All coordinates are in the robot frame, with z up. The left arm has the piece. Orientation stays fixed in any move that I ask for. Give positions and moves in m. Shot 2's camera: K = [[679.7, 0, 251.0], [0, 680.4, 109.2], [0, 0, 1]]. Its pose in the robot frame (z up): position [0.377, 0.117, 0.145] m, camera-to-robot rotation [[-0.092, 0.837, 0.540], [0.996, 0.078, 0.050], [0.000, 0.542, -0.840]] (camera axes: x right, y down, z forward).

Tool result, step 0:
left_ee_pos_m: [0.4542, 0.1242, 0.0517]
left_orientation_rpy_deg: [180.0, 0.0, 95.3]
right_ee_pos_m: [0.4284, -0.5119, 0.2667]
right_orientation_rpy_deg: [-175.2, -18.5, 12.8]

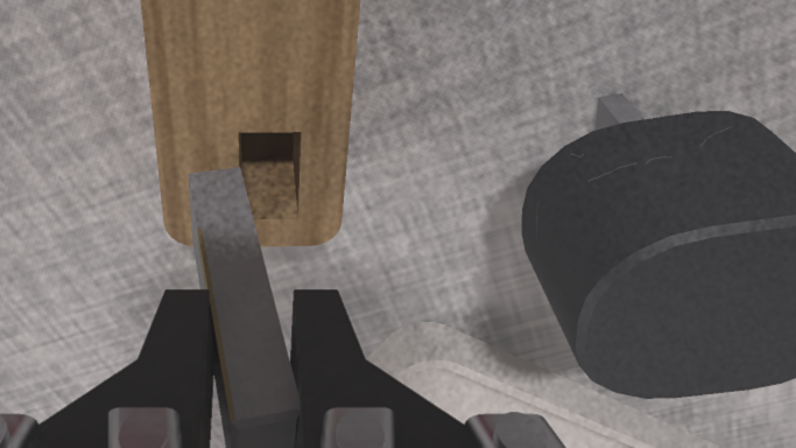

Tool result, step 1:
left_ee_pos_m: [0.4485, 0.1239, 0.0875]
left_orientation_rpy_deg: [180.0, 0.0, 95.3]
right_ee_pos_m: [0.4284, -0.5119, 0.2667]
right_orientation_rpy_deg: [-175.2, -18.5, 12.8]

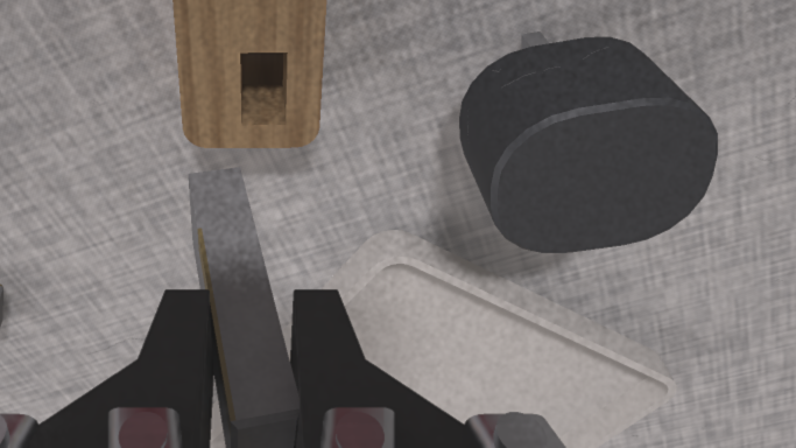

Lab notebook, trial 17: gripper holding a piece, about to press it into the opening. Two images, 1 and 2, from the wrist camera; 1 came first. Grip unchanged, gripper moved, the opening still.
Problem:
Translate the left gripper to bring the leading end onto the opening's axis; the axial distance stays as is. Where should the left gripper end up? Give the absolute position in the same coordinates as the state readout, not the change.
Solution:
[0.4509, 0.1324, 0.0875]

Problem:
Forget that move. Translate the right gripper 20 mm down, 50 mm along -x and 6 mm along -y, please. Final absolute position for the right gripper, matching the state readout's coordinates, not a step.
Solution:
[0.3784, -0.5179, 0.2467]
